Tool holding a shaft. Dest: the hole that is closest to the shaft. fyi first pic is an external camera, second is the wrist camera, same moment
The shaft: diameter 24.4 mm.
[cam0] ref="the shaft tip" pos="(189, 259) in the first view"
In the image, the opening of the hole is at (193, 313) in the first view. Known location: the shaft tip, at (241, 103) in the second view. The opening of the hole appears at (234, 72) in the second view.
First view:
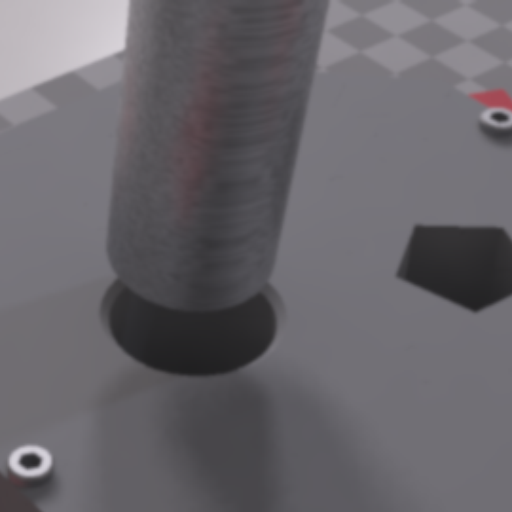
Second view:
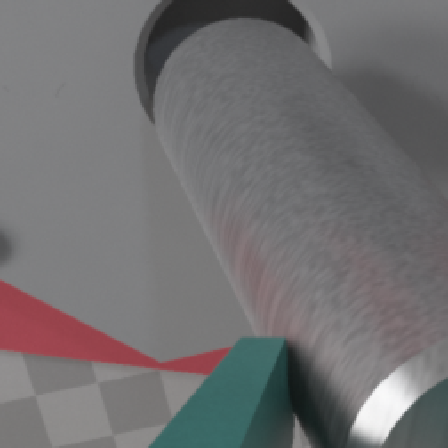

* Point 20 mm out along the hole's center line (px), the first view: (200, 204)
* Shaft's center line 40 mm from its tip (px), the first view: (223, 32)
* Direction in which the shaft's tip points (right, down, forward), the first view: [-0.05, 0.62, 0.78]
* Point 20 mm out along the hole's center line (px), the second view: (244, 114)
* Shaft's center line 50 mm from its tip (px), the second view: (331, 236)
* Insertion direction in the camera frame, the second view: [-0.22, -0.48, 0.85]
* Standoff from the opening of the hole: 10.8 mm
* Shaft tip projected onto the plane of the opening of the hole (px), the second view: (236, 81)
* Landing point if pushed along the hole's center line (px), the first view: (185, 316)
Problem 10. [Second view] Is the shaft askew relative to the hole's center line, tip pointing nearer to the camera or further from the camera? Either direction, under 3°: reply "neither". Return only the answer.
neither
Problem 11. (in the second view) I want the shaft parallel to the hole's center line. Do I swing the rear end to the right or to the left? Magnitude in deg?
Left, 7.2°
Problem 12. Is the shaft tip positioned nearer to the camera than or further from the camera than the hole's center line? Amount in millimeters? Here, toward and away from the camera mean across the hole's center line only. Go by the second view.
Further, 1.3 mm
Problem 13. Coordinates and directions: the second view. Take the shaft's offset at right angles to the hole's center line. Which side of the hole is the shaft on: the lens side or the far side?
the far side
